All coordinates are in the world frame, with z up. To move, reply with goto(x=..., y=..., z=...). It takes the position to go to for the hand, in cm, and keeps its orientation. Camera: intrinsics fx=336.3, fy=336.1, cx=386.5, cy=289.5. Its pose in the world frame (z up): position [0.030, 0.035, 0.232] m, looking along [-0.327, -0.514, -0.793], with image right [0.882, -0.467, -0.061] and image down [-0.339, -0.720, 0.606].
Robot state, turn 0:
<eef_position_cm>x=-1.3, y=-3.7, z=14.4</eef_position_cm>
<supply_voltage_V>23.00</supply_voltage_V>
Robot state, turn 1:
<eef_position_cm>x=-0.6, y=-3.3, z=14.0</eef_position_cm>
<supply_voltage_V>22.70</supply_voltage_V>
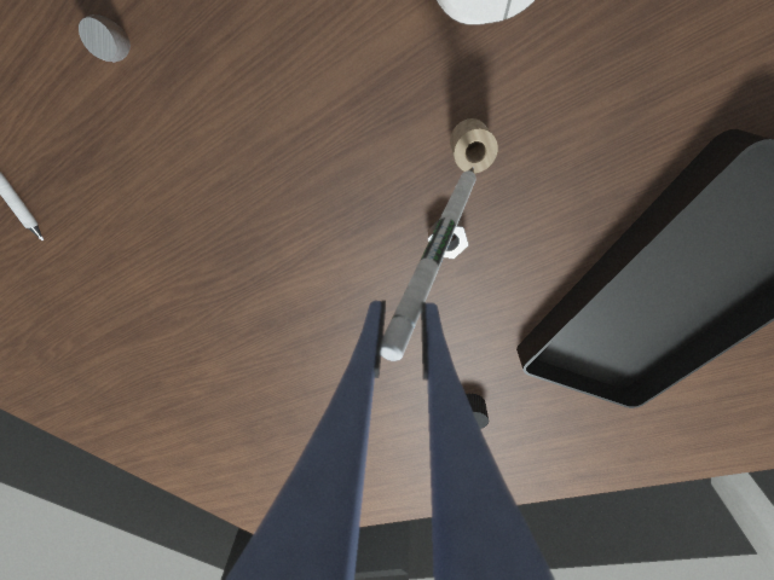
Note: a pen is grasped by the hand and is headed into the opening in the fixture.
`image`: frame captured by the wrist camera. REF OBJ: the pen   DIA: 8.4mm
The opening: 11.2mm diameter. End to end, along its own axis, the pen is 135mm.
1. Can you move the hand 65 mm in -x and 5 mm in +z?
goto(x=-7.1, y=-3.3, z=14.5)
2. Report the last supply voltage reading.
22.70 V
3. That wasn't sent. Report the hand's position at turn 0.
x=-1.3, y=-3.7, z=14.4
